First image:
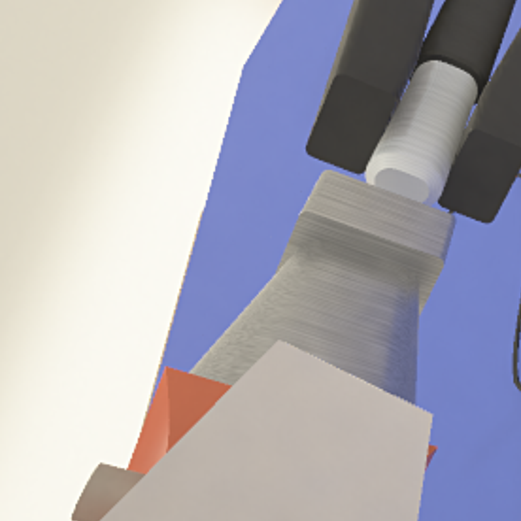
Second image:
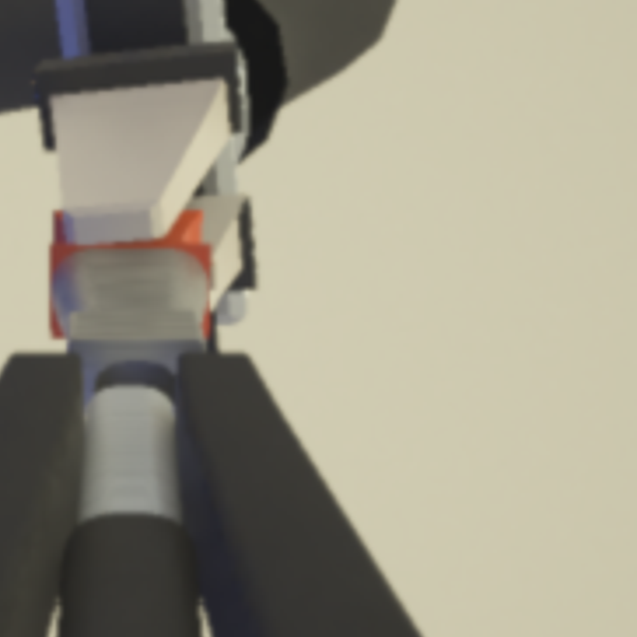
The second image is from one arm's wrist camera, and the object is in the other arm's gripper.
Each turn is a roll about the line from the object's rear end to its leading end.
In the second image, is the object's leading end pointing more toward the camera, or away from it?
Toward

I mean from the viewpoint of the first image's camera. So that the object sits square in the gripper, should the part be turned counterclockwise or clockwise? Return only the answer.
Clockwise
